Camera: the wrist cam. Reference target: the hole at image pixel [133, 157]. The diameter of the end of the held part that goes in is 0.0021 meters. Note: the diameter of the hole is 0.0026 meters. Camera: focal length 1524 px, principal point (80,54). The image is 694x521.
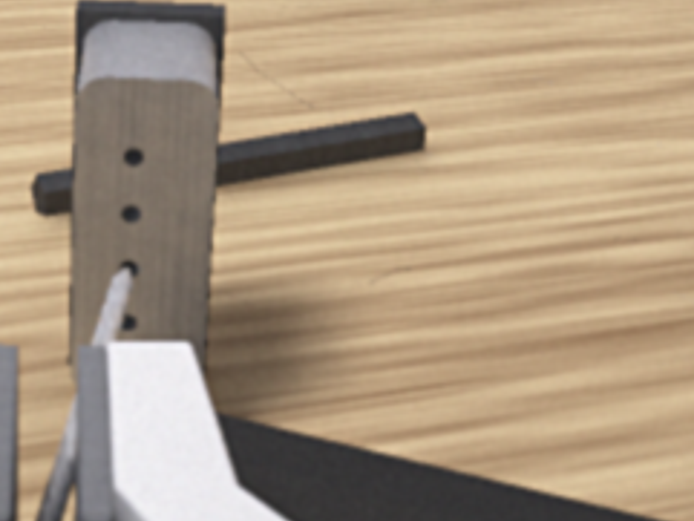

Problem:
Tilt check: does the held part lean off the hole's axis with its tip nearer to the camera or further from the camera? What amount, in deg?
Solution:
Further, 1°
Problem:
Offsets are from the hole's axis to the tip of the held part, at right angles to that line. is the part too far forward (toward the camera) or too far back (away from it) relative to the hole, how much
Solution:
too far forward, 3 mm
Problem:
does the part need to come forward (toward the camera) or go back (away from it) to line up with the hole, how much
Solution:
back, 3 mm
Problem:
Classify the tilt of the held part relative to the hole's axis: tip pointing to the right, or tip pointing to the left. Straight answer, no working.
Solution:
Right
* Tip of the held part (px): (127,268)
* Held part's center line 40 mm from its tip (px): (50,515)
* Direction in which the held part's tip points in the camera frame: [0.18, -0.35, 0.92]
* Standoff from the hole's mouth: 32 mm
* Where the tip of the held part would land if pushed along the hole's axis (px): (134,133)
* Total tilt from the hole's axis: 7°
